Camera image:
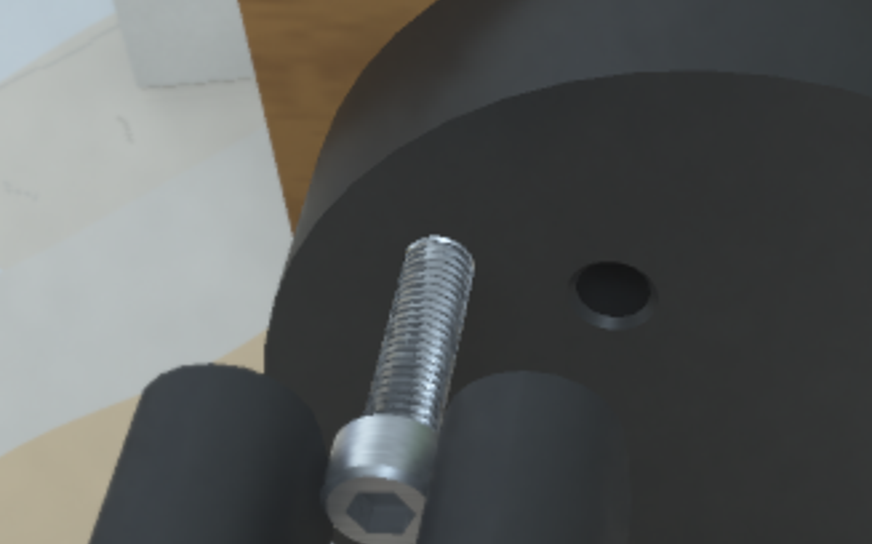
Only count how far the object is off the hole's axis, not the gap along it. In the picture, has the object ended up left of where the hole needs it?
Yes
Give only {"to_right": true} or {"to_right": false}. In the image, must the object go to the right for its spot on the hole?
{"to_right": true}
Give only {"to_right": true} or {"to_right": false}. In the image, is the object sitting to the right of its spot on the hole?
{"to_right": false}
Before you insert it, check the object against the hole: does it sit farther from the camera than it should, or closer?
Closer
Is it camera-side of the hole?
Yes.
